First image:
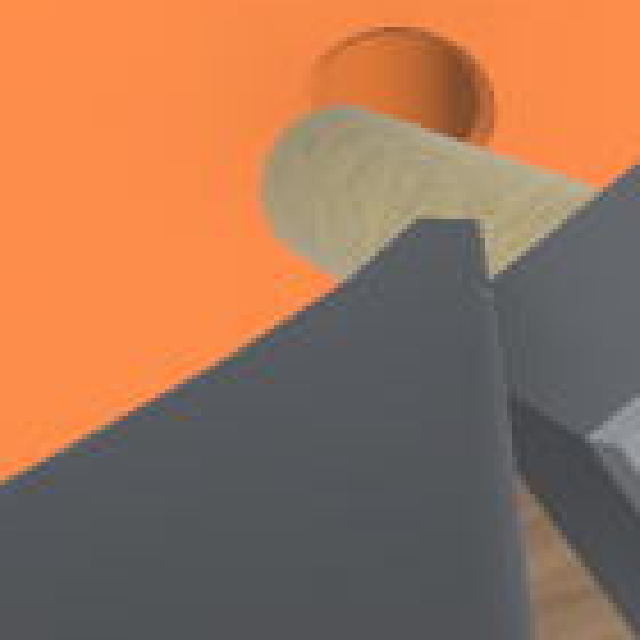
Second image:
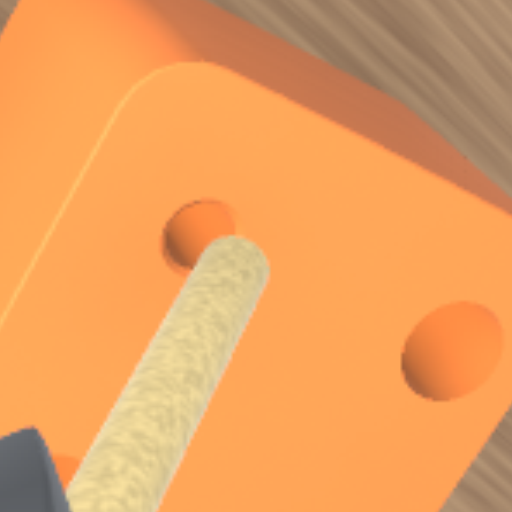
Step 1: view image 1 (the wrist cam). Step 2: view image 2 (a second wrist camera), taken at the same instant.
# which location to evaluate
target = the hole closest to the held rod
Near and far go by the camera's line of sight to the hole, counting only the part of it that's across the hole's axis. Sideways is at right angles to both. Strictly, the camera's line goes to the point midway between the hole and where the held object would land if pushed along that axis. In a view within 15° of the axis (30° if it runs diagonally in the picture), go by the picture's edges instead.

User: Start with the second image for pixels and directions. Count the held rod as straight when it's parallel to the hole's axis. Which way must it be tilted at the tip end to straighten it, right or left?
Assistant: left
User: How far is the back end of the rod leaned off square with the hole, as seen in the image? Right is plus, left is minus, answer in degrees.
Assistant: -26°
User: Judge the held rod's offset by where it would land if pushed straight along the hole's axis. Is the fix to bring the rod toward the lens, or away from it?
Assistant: Toward the lens, 3 mm.
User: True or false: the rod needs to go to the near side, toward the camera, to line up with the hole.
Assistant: True
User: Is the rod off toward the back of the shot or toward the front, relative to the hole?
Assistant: Toward the back
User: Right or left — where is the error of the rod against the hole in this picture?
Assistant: Right
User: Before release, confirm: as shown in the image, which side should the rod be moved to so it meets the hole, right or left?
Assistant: Left
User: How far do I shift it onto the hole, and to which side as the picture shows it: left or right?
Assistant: 1 mm to the left
